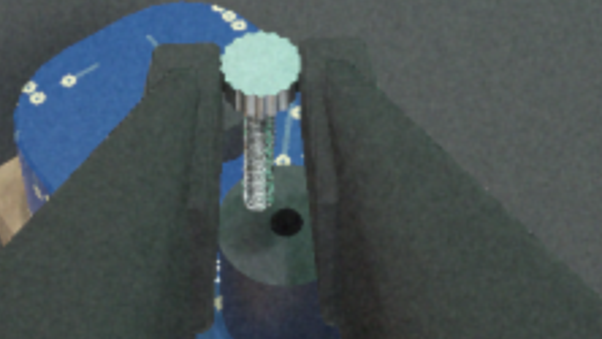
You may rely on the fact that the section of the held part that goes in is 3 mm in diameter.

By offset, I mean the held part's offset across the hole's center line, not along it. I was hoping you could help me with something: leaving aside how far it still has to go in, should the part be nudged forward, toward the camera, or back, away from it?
forward
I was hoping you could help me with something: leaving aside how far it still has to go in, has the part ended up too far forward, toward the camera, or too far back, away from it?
back
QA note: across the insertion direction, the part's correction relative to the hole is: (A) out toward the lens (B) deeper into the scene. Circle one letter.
A
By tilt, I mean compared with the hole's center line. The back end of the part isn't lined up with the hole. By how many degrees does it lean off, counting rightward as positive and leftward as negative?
+2°
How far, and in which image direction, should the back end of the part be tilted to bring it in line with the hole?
2° to the left
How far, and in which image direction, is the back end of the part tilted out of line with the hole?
2° to the right
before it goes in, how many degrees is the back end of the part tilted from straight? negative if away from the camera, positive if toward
+3°
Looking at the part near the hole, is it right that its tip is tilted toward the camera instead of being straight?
No
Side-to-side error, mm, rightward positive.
-2.8 mm
